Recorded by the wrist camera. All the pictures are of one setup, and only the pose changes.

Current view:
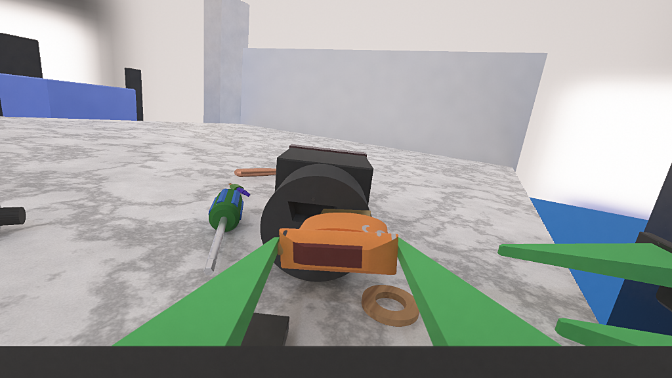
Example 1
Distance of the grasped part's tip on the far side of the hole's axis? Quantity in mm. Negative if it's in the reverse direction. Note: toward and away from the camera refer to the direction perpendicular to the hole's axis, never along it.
+0.4
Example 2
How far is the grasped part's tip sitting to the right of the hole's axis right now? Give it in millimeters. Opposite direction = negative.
+19.5
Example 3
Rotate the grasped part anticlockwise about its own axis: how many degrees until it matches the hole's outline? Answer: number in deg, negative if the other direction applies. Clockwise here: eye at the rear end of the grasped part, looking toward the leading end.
-7
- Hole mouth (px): (311, 213)
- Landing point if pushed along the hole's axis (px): (346, 216)

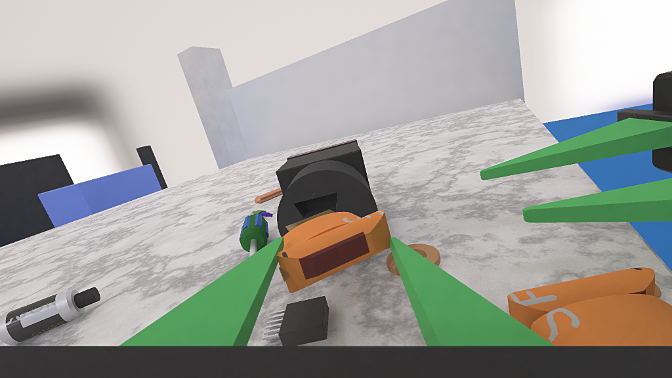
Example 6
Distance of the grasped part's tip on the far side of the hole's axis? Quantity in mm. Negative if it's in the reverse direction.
+3.9
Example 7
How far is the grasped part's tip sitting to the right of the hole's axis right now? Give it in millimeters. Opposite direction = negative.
-1.8
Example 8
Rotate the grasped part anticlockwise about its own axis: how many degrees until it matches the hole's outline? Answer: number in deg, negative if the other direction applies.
-1
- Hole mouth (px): (317, 206)
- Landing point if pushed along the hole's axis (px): (313, 211)

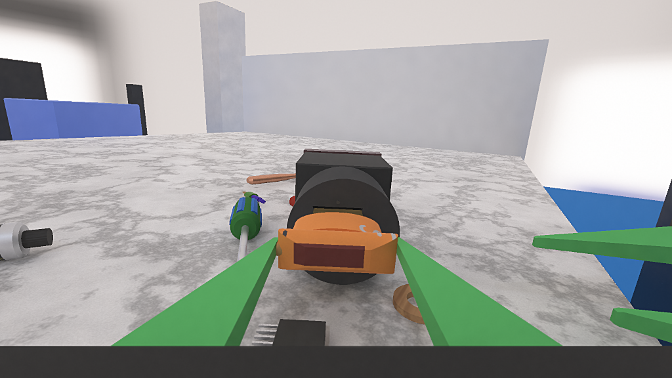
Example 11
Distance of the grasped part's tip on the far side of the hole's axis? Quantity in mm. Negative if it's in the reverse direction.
0.0
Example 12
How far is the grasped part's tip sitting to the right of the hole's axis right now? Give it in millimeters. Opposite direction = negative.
0.0
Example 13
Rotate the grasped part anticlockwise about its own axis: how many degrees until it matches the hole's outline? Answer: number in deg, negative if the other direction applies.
0
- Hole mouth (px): (337, 216)
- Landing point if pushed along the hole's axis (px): (337, 216)

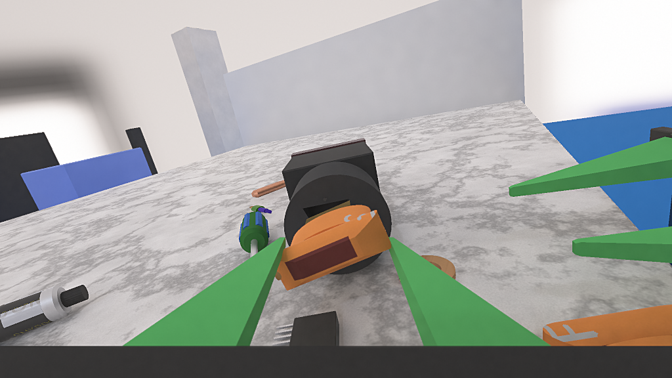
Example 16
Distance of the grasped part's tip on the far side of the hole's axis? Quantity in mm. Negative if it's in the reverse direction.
-1.1
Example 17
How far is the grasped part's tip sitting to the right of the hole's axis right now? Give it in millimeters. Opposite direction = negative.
+2.2
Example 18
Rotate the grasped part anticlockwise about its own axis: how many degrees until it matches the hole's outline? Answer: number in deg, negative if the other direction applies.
-13
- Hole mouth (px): (328, 212)
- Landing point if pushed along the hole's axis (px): (331, 211)

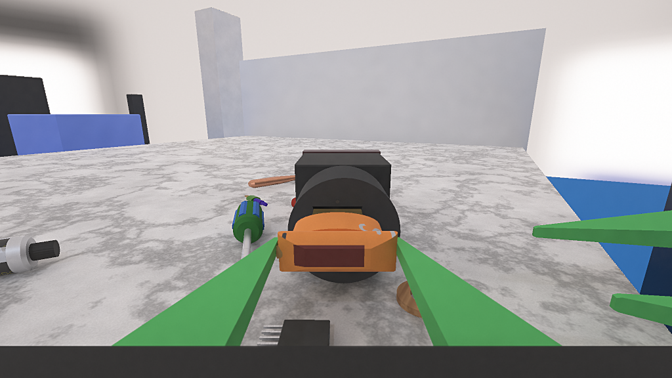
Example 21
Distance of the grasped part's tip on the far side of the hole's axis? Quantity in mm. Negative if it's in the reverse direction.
0.0
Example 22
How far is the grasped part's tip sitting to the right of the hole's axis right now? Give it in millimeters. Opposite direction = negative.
0.0
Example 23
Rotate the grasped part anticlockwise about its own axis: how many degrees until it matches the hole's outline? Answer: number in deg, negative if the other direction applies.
0
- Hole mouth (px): (337, 216)
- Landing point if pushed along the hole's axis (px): (337, 216)

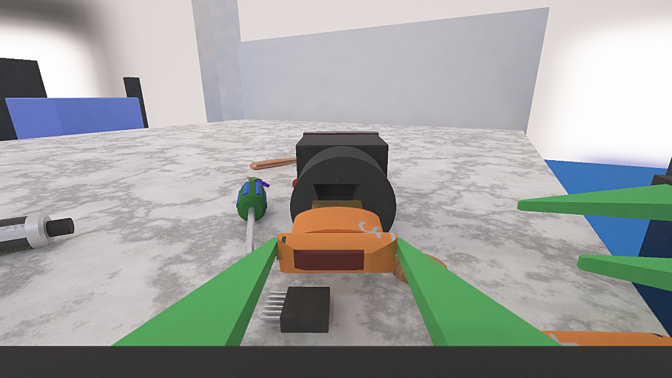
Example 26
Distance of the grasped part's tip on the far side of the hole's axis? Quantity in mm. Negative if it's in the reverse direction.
+3.7
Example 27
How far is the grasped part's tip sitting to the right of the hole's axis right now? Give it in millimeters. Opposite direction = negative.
0.0
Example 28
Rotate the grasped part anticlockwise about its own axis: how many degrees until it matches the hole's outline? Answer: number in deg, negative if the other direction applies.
0
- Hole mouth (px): (336, 193)
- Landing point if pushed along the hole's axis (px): (336, 199)

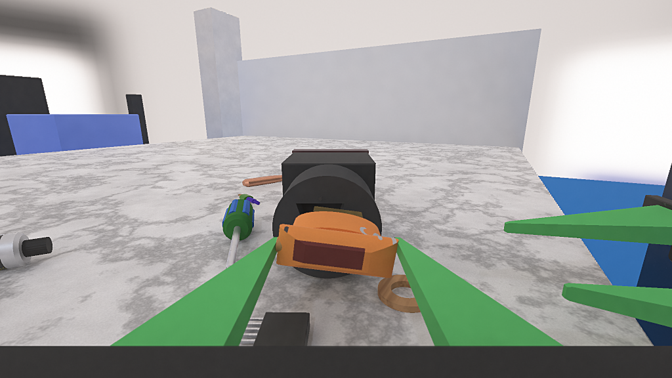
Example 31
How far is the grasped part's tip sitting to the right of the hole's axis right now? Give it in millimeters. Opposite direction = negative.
+9.4
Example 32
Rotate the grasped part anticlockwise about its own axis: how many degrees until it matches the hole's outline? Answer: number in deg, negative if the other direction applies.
+8
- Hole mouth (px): (320, 213)
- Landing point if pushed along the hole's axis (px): (336, 213)

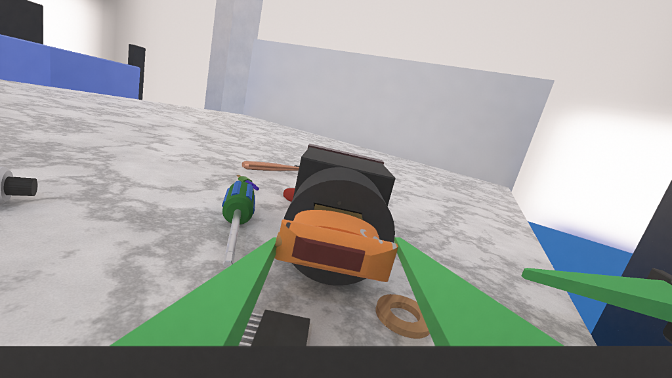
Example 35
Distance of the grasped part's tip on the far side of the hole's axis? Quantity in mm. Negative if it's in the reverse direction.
-0.4
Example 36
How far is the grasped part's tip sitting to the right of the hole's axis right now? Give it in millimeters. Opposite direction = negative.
+0.3
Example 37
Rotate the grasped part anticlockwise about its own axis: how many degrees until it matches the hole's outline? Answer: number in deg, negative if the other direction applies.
0
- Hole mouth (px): (335, 217)
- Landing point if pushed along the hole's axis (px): (336, 216)
